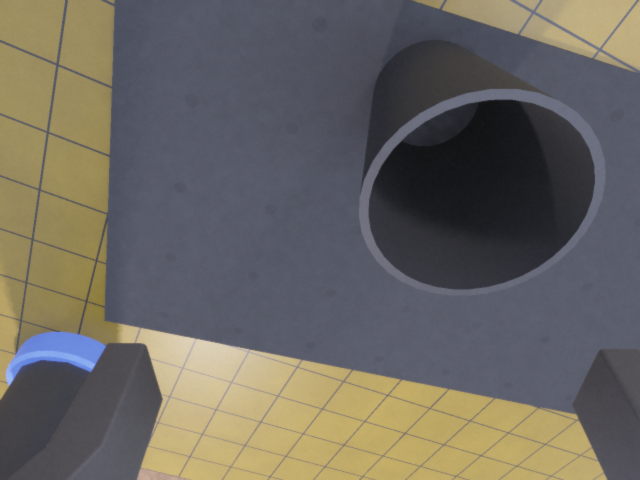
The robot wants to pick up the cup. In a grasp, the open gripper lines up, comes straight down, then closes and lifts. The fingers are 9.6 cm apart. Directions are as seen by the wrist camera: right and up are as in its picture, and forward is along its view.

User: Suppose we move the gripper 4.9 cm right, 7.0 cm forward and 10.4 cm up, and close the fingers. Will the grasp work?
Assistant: No
